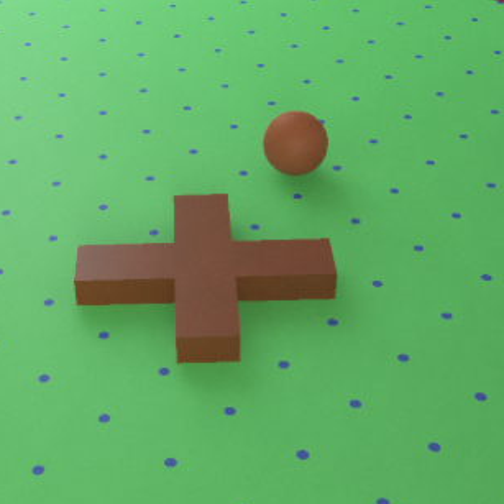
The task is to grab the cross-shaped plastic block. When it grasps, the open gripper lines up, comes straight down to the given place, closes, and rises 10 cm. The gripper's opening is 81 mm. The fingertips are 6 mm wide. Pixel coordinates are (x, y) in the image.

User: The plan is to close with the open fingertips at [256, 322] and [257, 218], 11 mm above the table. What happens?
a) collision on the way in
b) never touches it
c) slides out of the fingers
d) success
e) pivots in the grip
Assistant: d
